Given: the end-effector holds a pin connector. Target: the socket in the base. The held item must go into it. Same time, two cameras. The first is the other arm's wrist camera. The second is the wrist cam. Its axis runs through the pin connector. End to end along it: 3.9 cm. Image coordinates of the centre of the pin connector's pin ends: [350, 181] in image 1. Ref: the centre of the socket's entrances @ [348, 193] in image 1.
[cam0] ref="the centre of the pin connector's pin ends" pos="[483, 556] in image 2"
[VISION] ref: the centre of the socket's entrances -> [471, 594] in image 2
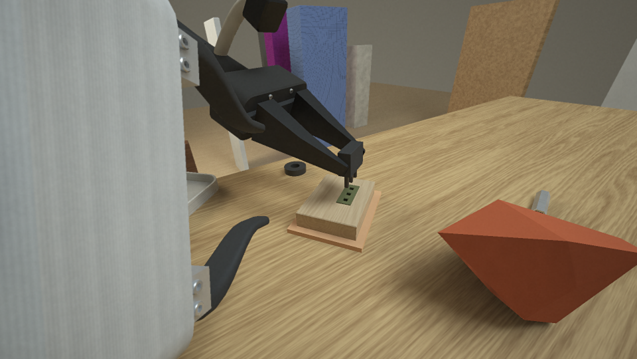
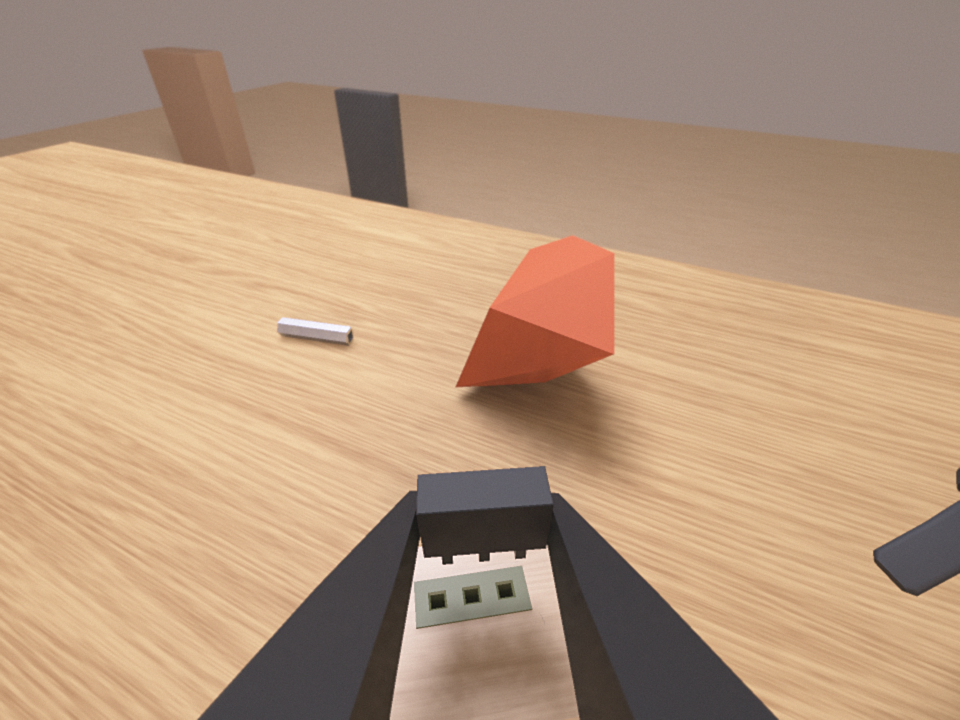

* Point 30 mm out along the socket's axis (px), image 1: [349, 169]
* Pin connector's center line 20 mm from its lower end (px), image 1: [350, 164]
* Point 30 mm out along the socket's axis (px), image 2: [471, 549]
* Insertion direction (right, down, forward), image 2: [-0.01, 0.77, 0.64]
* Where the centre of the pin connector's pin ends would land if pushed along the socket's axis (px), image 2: [483, 583]
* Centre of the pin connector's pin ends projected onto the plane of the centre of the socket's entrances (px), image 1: [350, 196]
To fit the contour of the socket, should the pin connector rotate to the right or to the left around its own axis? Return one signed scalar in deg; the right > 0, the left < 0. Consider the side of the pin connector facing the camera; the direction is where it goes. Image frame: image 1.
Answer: 5
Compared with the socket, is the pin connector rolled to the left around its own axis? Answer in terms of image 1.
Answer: Yes
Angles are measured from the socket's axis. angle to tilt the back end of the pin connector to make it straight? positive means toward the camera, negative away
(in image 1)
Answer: +2°
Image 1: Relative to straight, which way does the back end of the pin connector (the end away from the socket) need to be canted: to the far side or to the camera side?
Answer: Camera side
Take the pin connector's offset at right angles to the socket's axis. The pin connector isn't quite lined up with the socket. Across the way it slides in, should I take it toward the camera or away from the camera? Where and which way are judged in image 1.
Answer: away
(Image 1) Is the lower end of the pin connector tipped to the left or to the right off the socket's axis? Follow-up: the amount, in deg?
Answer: 2 deg right
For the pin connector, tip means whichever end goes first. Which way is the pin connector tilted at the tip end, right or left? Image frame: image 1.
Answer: Right
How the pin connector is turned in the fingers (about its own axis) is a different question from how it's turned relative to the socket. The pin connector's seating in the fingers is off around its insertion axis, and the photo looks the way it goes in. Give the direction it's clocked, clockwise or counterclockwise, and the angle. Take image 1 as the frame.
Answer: counterclockwise, 5°
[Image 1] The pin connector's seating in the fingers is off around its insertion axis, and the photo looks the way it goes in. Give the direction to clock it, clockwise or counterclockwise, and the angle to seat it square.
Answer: clockwise, 5°
